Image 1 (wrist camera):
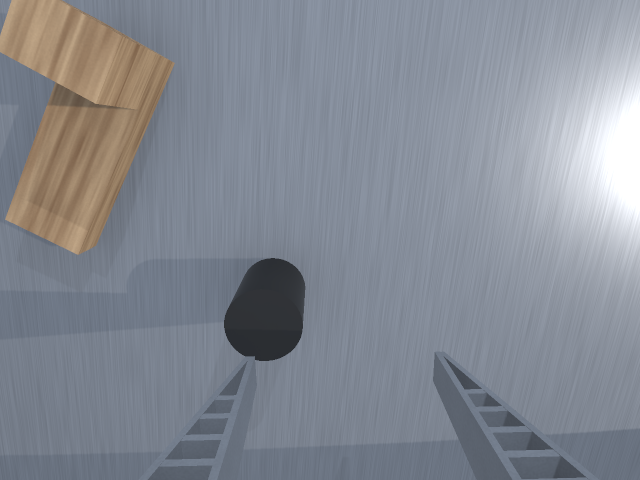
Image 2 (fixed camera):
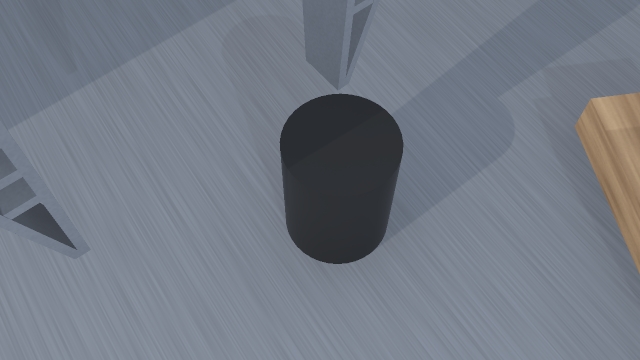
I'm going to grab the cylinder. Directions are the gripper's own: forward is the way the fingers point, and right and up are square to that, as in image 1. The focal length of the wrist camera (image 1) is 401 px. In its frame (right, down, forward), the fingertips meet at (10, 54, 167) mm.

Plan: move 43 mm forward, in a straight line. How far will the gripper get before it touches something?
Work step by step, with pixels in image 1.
Path of the gripper's tip: (344, 368) to (339, 322)
Height above the table: 64 mm to 22 mm
After 19 mm, a finger hits the cylinder at (253, 359).
Answer: About 19 mm

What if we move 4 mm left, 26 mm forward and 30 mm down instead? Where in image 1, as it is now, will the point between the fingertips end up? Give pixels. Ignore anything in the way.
(333, 393)

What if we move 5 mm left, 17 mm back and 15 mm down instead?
(334, 429)

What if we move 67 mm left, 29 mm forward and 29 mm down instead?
(207, 390)

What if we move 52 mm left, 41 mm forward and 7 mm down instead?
(239, 338)

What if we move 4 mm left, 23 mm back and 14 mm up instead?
(337, 370)

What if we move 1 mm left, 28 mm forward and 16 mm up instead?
(338, 305)

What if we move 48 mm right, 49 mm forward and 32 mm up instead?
(430, 257)
